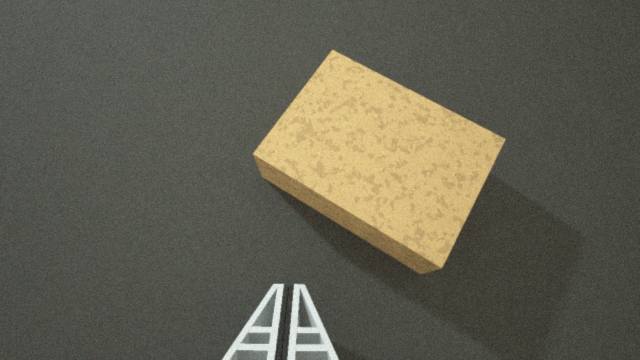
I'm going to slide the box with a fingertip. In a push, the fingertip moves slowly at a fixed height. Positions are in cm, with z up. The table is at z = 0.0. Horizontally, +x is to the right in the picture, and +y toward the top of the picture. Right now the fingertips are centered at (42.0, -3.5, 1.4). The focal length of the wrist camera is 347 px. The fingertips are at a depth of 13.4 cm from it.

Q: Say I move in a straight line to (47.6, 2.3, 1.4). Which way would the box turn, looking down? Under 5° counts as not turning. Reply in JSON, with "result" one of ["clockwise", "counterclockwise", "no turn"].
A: {"result": "counterclockwise"}
